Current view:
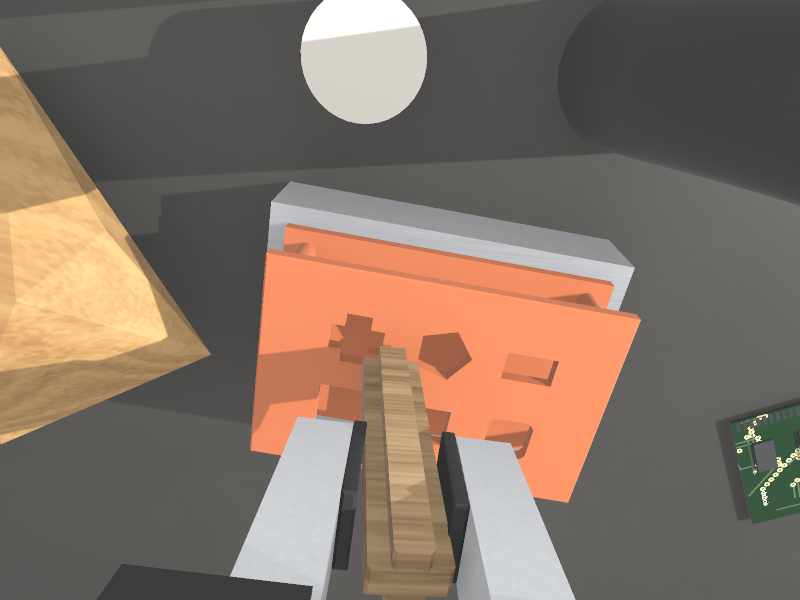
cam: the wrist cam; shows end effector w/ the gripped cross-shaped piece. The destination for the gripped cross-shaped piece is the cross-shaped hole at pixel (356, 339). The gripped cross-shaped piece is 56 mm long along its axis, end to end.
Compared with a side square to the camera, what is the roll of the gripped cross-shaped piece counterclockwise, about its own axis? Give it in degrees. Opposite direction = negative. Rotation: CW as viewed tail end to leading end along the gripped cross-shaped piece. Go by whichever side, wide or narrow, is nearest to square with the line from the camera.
-12

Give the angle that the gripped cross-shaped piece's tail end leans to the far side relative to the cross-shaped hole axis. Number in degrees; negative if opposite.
-1

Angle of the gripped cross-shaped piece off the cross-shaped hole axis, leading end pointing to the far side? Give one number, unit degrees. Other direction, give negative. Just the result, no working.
1

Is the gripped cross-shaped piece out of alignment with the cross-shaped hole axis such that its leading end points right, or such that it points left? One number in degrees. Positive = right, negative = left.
-6

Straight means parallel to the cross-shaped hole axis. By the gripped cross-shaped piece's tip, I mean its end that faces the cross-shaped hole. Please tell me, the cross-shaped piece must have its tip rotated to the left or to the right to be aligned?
To the right.

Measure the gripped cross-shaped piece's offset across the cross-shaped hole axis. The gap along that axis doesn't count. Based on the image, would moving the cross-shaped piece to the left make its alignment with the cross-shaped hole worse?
No

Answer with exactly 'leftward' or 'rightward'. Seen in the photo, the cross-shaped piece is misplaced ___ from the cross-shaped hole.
rightward

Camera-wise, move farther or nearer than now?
Nearer

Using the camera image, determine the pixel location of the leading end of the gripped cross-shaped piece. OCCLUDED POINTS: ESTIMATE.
(389, 369)

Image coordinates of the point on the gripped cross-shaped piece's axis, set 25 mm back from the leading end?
(395, 439)

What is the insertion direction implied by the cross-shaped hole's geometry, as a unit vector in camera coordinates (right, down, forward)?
[0.04, -0.41, 0.91]

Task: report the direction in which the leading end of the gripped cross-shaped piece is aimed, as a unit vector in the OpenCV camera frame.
[-0.07, -0.41, 0.91]

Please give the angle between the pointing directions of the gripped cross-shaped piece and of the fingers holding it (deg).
12

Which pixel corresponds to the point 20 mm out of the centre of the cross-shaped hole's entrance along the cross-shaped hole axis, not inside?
(344, 389)

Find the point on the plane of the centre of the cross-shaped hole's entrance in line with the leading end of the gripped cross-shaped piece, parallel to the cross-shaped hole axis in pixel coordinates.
(389, 365)
